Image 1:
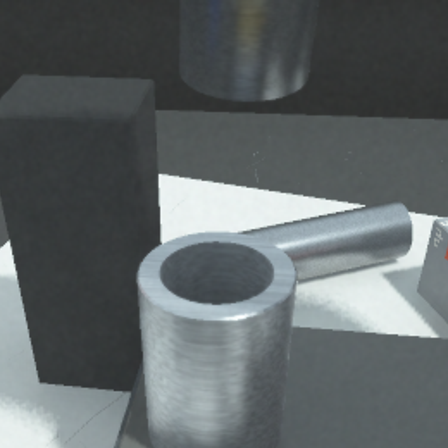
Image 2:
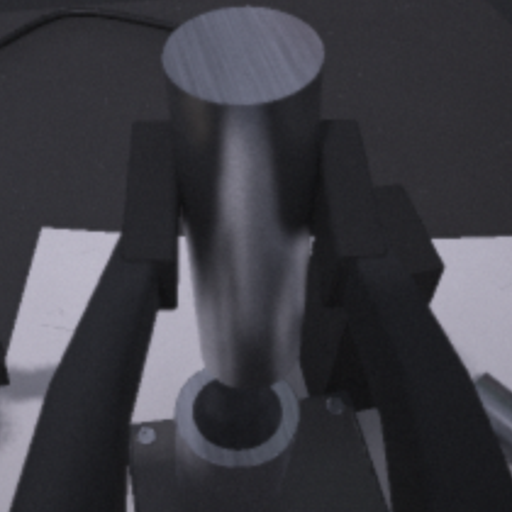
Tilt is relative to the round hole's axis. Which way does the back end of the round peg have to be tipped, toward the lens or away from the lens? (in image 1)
Away from the lens

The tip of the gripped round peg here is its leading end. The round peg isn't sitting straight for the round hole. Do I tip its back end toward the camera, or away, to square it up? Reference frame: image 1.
Away

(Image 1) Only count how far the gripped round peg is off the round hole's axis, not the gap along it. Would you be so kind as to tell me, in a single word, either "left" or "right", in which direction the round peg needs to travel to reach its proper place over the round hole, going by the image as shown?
left

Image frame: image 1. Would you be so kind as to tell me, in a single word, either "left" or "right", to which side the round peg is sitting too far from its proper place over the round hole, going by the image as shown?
right

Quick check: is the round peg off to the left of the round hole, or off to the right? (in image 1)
It's off to the right.

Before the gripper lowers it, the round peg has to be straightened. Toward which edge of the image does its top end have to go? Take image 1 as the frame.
Left

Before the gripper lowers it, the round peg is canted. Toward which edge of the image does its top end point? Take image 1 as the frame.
Right

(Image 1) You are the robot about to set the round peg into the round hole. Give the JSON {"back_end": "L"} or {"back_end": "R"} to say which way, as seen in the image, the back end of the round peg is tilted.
{"back_end": "R"}
